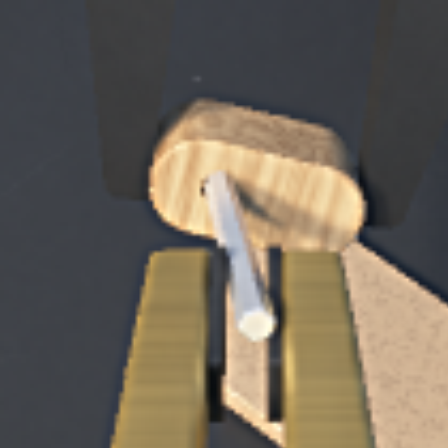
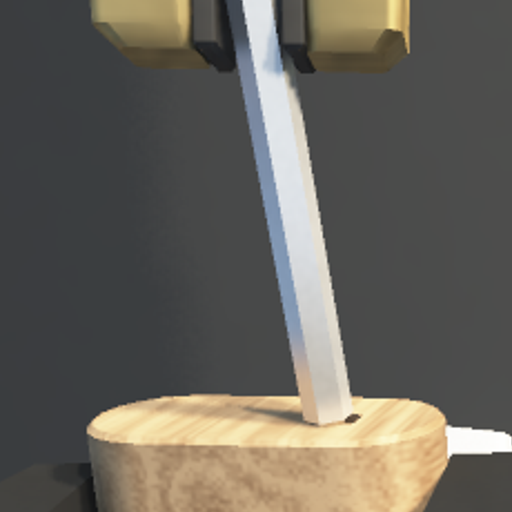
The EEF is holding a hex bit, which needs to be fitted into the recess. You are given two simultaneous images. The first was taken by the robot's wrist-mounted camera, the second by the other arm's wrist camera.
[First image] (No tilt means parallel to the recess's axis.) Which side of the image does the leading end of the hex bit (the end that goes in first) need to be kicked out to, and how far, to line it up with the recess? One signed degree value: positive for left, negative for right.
-4°
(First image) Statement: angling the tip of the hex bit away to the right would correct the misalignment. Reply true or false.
true
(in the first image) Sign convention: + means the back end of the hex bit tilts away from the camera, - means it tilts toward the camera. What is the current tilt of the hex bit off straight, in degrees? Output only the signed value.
-4
